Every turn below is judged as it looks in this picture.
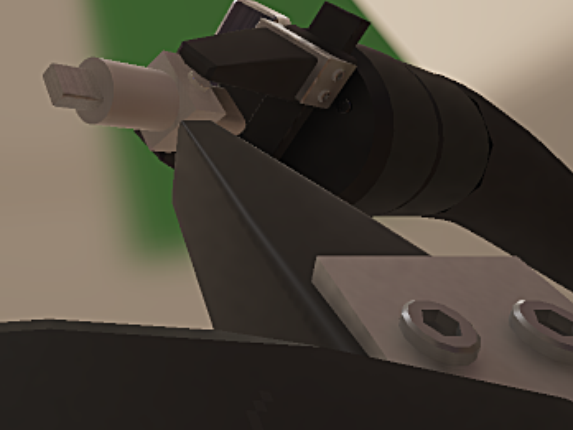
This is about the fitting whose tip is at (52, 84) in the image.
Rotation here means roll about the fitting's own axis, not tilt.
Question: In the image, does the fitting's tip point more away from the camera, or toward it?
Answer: toward

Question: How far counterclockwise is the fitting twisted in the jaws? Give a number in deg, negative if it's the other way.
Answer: -19

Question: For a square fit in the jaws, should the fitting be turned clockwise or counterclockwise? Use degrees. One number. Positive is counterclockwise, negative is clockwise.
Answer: 19
